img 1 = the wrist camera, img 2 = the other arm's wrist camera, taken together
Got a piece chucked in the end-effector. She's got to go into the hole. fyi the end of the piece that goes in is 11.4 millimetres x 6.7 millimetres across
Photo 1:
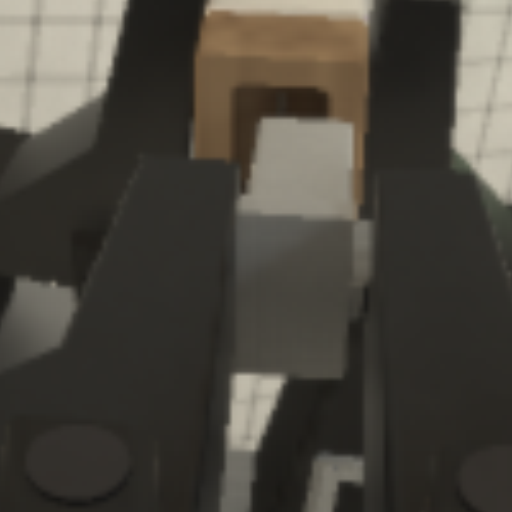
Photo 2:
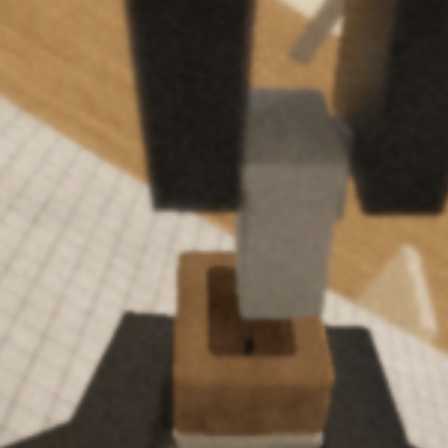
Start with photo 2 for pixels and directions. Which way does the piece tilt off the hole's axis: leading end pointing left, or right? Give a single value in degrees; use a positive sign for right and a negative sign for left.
1.4
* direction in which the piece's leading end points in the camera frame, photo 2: [-0.04, 0.91, 0.41]
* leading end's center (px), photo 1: (303, 185)
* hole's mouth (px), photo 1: (277, 155)
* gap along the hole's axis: 4 mm
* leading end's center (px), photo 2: (276, 276)
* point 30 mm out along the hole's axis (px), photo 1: (253, 423)
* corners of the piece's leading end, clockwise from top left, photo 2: (233, 237), (307, 237), (324, 319), (239, 320)
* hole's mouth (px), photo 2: (249, 309)
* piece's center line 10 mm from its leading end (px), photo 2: (283, 174)

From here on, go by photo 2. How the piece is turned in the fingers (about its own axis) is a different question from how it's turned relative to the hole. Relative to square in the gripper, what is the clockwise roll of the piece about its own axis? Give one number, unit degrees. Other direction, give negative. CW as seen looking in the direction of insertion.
0.0
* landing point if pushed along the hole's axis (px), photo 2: (272, 310)
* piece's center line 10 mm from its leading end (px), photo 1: (295, 261)
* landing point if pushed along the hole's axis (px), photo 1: (304, 158)

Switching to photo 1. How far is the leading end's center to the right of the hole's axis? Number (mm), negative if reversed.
2
